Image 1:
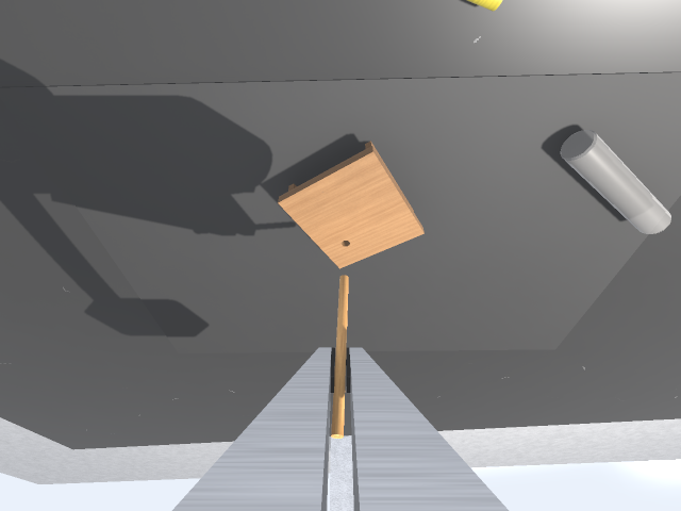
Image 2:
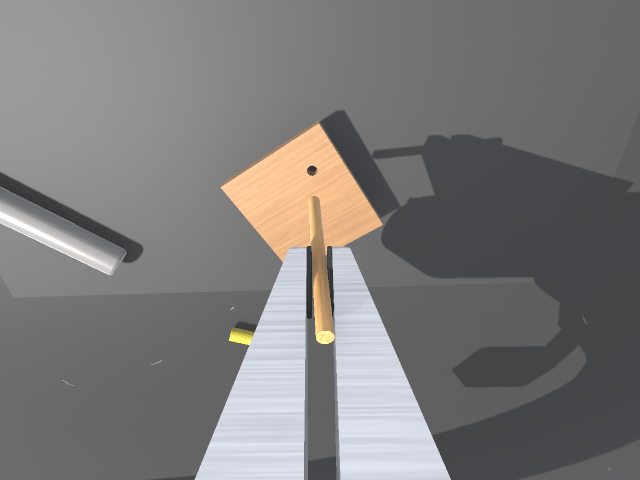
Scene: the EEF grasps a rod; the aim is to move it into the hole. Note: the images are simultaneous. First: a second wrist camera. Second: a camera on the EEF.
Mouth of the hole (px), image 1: (345, 243)
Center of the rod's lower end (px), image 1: (344, 277)
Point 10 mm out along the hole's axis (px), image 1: (345, 257)
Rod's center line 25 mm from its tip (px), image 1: (342, 323)
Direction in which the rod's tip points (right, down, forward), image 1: [0.04, -0.72, 0.70]
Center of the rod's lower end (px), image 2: (314, 201)
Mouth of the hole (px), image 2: (312, 170)
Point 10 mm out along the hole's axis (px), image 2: (311, 179)
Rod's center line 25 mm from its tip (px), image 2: (316, 235)
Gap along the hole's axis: 25.0 mm
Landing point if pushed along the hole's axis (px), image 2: (314, 175)
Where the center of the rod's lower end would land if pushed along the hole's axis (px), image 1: (343, 240)

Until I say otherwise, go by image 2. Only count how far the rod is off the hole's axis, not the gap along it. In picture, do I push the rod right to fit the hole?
No

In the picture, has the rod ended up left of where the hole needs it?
No

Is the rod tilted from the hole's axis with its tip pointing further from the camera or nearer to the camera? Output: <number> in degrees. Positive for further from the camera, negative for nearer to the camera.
0

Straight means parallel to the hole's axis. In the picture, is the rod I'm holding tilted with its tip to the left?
Yes

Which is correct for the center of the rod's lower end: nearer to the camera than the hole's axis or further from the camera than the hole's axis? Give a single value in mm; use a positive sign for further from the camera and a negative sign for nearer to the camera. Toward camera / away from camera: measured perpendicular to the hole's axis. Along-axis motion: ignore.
2.1

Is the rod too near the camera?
No
